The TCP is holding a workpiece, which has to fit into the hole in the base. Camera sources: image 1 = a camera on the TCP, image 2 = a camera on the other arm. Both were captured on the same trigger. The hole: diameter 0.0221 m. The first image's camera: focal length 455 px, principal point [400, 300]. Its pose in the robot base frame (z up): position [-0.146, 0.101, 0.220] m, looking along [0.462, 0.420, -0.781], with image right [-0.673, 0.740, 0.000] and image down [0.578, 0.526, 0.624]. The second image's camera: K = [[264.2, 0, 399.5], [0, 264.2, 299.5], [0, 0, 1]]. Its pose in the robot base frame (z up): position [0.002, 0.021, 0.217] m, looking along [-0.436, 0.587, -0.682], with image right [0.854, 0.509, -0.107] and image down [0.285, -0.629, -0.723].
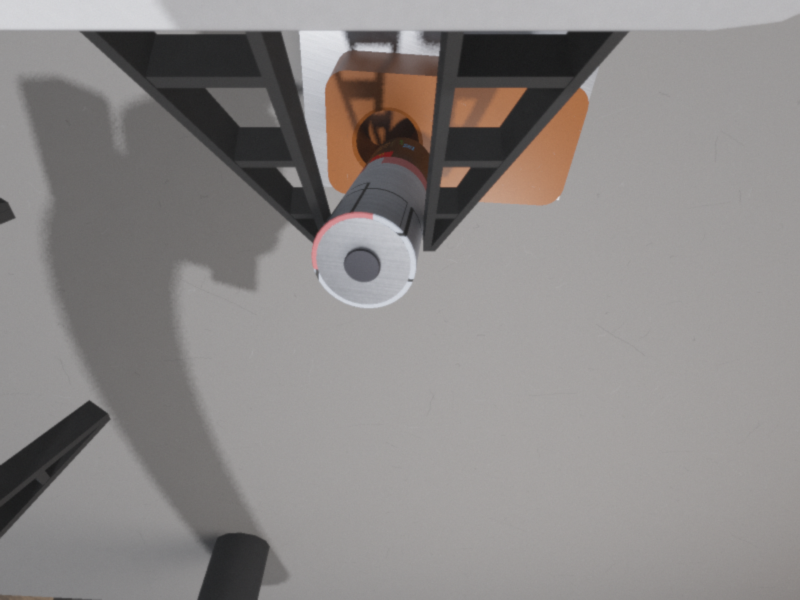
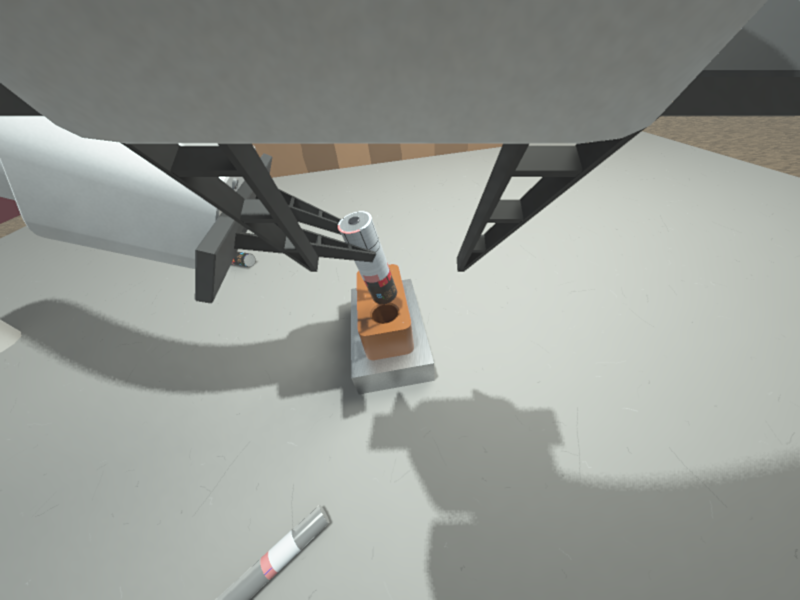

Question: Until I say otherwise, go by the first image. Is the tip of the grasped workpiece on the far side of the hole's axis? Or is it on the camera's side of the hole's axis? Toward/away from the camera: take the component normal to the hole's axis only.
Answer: Far side
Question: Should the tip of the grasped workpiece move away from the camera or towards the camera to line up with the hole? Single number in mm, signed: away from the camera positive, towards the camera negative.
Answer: -3
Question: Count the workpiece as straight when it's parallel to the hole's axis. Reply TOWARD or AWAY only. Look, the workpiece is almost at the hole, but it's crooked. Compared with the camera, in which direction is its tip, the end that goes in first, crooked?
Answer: AWAY
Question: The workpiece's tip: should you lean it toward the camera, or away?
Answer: toward
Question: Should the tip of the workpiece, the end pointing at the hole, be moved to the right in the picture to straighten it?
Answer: No
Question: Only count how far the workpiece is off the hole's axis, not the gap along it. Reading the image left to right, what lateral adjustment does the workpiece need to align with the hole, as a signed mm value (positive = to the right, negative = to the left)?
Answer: -5 mm
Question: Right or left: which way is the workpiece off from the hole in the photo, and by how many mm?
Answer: Right, 5 mm
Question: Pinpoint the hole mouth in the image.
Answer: [387, 144]
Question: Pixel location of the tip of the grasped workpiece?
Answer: [401, 170]
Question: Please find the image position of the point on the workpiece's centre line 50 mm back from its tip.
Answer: [378, 226]
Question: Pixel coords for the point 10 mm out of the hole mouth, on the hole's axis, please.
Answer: [386, 155]
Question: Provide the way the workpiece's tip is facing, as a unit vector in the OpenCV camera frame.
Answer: [0.11, -0.51, 0.85]
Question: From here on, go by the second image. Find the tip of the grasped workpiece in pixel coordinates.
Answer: [384, 294]
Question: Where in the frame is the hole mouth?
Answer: [384, 312]
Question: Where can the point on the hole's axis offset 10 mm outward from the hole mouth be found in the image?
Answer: [382, 304]
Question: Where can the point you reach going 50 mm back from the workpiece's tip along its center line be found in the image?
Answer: [364, 246]
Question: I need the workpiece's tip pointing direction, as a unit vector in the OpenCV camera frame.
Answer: [0.22, 0.61, 0.76]
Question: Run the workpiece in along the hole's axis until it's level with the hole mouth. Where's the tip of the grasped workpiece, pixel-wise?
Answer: [387, 307]
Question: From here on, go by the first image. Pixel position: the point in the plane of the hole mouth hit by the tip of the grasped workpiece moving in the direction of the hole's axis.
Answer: [401, 153]
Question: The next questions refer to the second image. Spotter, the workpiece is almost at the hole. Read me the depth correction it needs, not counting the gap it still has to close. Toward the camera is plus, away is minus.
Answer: +5 mm
